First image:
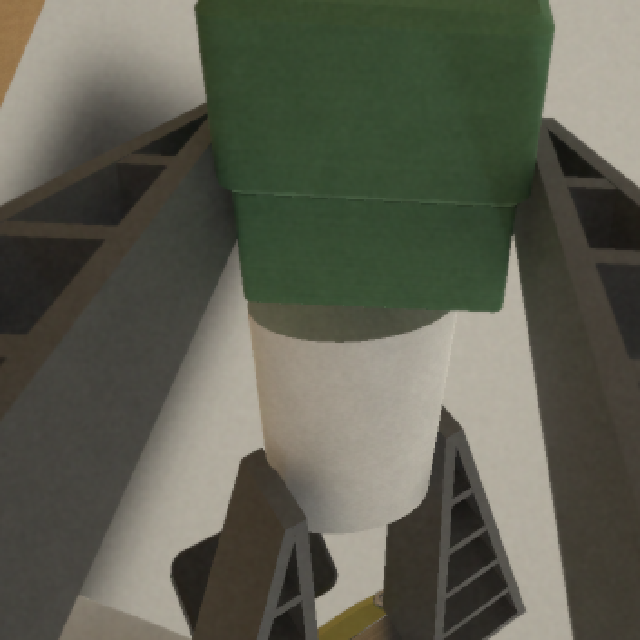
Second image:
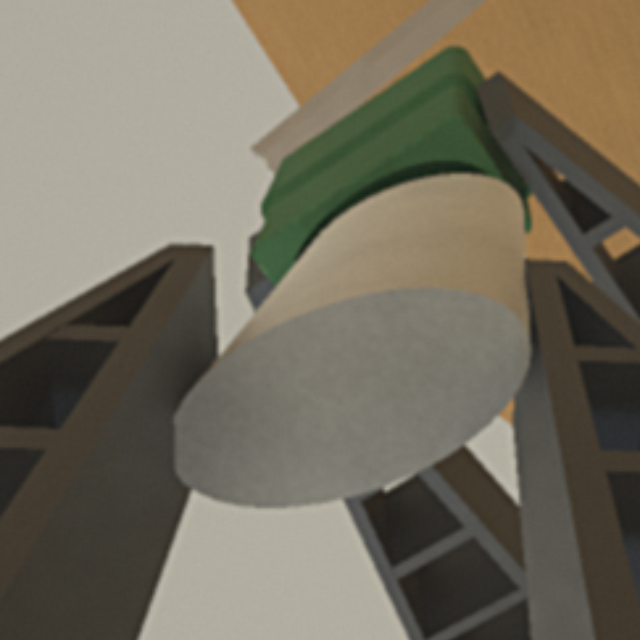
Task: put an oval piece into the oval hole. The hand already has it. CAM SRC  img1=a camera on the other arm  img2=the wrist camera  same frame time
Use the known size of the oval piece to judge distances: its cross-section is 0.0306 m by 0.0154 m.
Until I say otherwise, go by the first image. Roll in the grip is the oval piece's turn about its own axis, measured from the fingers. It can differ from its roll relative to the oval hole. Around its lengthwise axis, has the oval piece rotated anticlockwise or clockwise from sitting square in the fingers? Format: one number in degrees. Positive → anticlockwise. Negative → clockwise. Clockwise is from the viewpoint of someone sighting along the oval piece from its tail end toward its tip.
+25

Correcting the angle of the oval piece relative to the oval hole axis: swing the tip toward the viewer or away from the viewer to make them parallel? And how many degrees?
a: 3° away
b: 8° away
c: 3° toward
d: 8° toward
b

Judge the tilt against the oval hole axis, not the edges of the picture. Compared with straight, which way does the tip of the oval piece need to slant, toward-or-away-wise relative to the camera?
Away from the camera

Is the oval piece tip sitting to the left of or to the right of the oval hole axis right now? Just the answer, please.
left

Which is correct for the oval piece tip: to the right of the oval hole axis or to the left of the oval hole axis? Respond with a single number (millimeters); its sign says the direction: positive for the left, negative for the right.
+3.2

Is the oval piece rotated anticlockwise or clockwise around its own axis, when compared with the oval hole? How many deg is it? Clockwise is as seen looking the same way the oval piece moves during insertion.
clockwise, 11°

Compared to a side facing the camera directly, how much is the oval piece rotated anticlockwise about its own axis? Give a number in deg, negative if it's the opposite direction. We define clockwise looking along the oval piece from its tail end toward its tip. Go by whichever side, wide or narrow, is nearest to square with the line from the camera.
-6
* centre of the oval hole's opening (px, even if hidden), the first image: (379, 261)
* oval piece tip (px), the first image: (356, 297)
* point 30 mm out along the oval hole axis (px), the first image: (377, 402)
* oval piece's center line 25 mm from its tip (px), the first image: (353, 391)
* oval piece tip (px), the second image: (410, 245)
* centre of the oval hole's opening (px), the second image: (391, 240)
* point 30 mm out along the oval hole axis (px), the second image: (378, 328)
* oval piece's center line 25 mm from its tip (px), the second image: (391, 291)
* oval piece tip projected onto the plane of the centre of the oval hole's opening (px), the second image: (412, 229)
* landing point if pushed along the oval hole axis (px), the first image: (356, 262)
